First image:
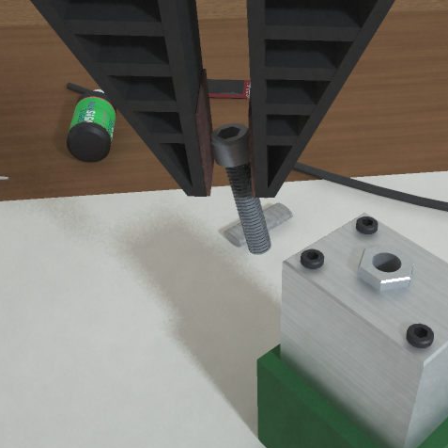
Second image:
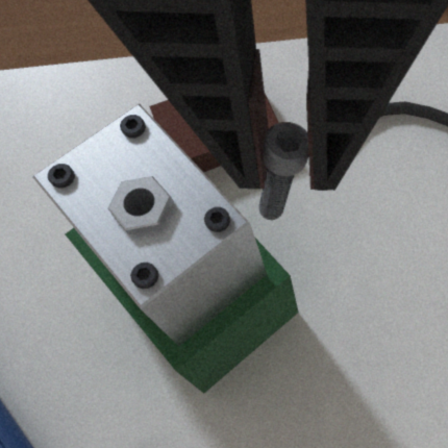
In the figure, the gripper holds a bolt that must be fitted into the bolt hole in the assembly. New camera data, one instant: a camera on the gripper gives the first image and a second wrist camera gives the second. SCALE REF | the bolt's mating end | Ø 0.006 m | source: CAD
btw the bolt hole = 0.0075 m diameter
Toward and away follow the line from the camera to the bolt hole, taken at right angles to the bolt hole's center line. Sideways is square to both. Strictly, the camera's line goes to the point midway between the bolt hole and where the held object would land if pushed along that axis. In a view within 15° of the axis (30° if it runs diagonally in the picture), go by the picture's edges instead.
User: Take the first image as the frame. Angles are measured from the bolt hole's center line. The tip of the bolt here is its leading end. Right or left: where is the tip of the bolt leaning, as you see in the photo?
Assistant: right
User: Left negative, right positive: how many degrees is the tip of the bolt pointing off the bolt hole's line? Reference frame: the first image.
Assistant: 11°
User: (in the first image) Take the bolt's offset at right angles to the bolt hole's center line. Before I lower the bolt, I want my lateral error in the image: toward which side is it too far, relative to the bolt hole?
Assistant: The left.
